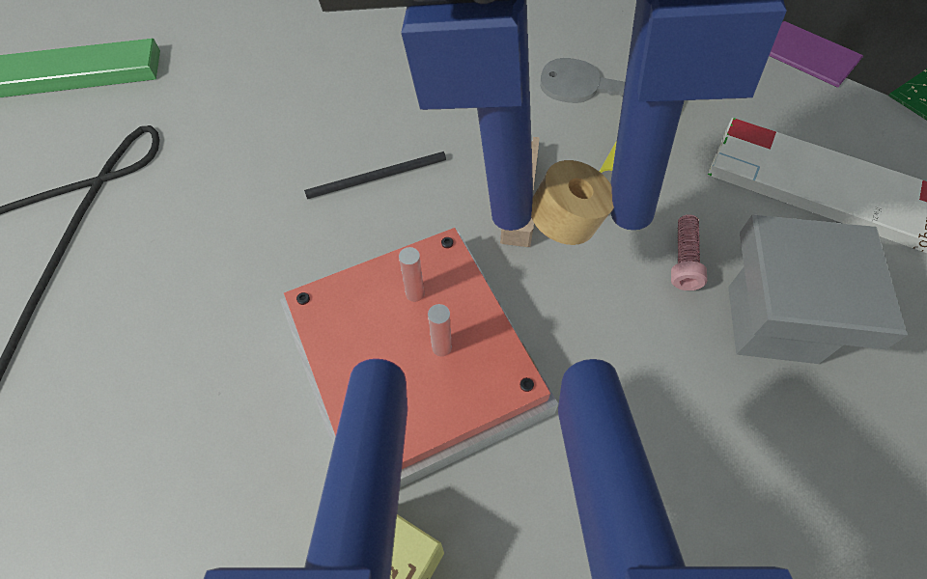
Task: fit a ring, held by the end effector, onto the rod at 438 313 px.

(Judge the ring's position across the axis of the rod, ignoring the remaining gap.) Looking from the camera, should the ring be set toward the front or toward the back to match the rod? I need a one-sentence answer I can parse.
It should be set toward the front.
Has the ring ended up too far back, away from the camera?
Yes
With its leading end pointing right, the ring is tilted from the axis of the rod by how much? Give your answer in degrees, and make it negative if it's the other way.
-15
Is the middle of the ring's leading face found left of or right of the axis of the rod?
right
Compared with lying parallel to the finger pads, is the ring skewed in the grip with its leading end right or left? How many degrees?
left, 22°
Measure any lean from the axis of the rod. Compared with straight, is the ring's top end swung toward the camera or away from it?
The top end is swung away from the camera.
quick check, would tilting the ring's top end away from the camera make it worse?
yes
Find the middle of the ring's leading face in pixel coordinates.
(562, 216)
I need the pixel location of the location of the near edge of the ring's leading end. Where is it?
(562, 244)
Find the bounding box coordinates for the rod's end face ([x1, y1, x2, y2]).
[427, 304, 449, 323]
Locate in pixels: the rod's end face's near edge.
(437, 323)
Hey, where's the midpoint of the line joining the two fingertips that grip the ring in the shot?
(570, 204)
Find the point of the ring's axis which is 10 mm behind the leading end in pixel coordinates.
(577, 193)
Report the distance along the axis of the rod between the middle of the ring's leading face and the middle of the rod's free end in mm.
17.0 mm
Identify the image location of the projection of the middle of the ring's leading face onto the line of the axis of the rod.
(436, 283)
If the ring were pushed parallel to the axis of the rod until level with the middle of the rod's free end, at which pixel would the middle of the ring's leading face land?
(554, 250)
